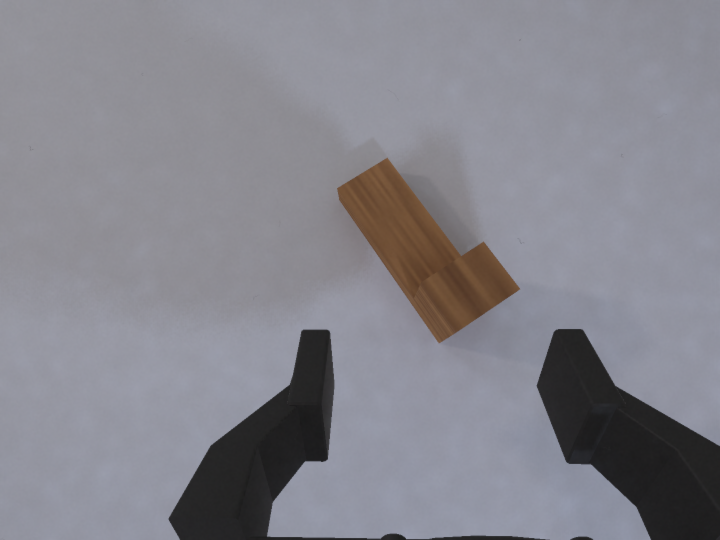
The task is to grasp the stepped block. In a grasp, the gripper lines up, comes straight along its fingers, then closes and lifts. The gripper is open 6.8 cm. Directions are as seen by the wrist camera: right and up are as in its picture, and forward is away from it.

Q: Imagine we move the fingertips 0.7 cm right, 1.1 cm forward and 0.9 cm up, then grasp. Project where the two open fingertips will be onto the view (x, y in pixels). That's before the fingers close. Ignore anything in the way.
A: (354, 327) and (550, 327)

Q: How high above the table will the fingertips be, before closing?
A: 5.0 cm

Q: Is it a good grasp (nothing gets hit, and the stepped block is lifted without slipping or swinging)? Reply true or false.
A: false
